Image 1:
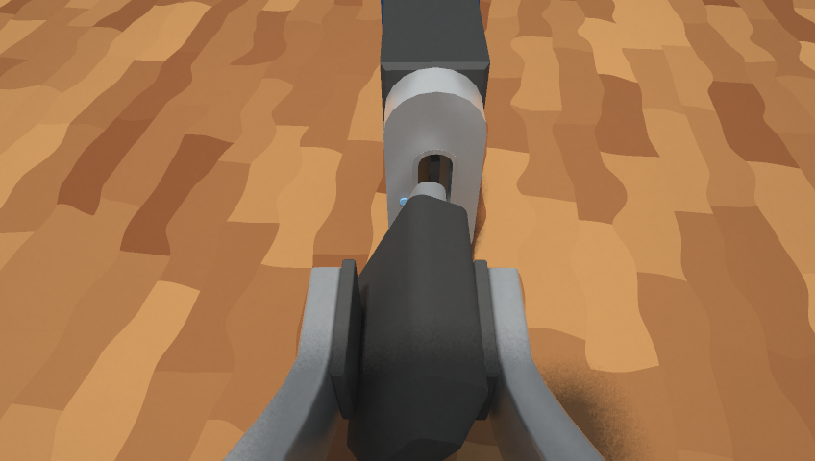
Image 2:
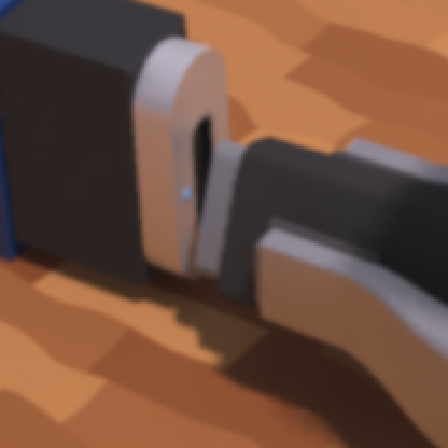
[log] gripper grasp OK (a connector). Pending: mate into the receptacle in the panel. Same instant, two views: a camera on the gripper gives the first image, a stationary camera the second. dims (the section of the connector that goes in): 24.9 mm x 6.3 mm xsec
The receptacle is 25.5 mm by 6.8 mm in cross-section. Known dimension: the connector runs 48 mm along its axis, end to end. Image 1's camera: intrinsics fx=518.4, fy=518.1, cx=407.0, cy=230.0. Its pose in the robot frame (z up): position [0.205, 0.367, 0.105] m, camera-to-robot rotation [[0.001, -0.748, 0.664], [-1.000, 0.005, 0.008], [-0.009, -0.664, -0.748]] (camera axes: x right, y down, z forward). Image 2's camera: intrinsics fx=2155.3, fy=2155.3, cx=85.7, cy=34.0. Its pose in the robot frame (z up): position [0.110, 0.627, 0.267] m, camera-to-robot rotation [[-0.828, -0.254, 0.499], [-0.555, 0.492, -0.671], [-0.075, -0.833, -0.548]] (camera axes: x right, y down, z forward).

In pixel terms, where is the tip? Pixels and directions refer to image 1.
[408, 222]
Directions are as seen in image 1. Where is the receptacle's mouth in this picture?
[434, 201]
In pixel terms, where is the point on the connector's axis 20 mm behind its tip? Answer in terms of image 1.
[409, 303]
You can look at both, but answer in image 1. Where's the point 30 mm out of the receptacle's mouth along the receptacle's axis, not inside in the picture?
[439, 324]
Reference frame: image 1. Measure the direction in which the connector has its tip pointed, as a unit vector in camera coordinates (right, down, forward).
[-0.01, -0.74, 0.67]
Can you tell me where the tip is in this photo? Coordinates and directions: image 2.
[211, 206]
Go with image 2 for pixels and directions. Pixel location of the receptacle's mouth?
[204, 175]
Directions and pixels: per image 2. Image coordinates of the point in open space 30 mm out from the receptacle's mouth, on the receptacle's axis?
[350, 224]
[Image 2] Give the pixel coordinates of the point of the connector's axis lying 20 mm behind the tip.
[309, 238]
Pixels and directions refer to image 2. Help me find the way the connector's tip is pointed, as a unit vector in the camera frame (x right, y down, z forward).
[-0.83, -0.24, 0.50]
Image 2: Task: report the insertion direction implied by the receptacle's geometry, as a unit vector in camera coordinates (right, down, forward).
[-0.83, -0.25, 0.50]
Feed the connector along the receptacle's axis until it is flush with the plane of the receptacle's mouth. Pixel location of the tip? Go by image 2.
[189, 198]
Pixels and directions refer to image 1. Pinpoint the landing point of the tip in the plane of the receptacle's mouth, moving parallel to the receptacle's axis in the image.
[408, 206]
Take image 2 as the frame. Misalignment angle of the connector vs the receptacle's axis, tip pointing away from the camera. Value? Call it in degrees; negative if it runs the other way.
0
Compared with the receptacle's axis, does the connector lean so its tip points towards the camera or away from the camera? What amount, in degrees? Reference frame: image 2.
0°
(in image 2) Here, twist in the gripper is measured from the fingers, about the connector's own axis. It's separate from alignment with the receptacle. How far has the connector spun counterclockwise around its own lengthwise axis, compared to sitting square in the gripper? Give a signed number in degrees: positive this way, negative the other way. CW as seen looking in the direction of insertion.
-25
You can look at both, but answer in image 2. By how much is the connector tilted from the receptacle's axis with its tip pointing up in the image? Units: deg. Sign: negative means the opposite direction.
-1
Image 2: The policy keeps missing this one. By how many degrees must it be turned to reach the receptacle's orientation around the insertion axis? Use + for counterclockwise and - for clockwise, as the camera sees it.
25°
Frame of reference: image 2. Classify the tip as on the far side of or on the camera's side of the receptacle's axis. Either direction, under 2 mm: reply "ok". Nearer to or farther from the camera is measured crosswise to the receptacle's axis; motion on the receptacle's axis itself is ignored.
Camera's side
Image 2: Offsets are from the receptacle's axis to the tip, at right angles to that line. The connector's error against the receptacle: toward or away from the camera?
Toward
